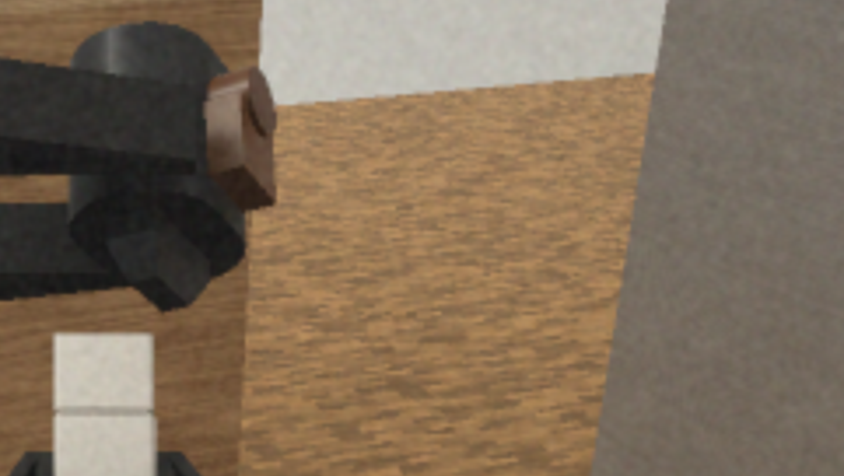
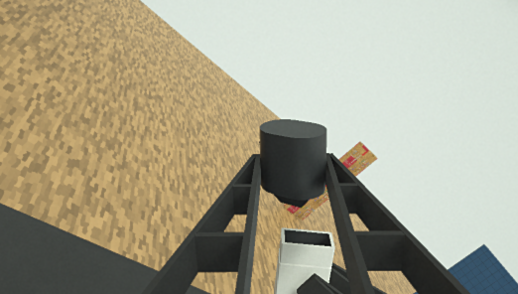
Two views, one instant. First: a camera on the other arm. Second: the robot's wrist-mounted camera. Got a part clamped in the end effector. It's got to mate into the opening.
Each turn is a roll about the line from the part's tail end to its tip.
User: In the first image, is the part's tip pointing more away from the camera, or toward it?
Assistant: Toward
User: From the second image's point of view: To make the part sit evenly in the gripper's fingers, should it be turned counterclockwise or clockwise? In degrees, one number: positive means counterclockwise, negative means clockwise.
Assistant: +29
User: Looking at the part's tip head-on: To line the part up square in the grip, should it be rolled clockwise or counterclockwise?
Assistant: Clockwise
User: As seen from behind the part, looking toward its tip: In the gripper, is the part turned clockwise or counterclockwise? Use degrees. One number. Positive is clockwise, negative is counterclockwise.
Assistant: +29
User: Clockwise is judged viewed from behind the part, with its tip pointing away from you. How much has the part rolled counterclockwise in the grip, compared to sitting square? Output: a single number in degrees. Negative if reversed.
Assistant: -29
